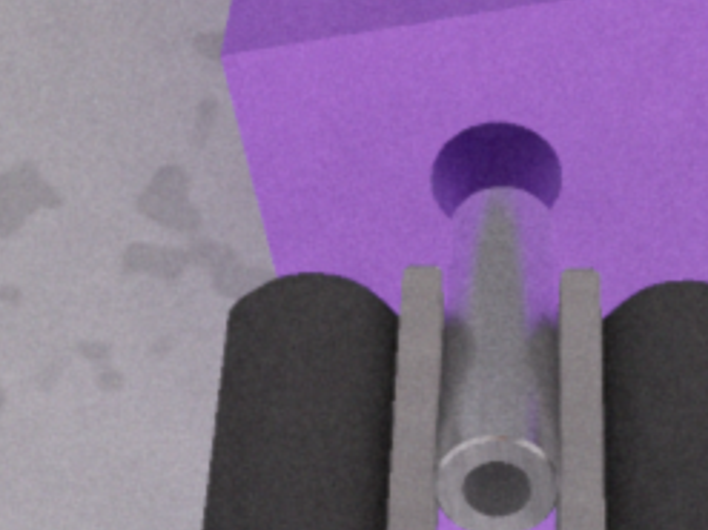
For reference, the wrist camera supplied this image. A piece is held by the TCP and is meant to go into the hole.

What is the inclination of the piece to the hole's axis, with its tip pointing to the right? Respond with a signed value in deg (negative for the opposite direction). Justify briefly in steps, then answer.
Tip at [502, 232]
20 mm back along its center line: [497, 456]
If it were straight, that would be at [514, 459]
The difference has a component of 17.2 px to the left
At about 20.11 px/mm, that's 17.2 / 20.11 = 0.9 mm
Its back end leans asin(0.9 / 20) = 3° that way, so its tip points to the right
Answer: 3
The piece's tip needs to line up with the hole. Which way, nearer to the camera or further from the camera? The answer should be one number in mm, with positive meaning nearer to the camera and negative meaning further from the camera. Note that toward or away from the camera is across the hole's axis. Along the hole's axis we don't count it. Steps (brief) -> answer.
Tip at [502, 232], hole at [496, 178]
Gap along the axis ≈ 9.9 mm
Pushed straight in, it lands at [497, 143]
Its miss has a component of 34.7 px nearer to the camera
Scale that way ≈ 13.51 px/mm
Offset = 34.7 / 13.51 = 2.6 mm
Answer: -2.6
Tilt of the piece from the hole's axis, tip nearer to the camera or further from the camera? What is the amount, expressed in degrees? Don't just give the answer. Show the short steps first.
If it were straight, the piece would be seen about 34° from end-on
It's seen about 33° from end-on
Its back end leans 34 - 33 = 1° nearer to the camera, so its tip points further from the camera
Answer: 1 deg further
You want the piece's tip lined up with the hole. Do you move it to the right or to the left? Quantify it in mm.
0.2 mm left
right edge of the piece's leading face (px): [555, 230]
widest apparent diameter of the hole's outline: 132 px
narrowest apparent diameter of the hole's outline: 112 px
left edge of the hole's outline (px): [430, 182]
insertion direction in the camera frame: [-0.04, -0.40, 0.91]
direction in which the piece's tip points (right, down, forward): [0.00, -0.39, 0.92]
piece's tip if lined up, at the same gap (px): [501, 269]
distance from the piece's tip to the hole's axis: 2.6 mm
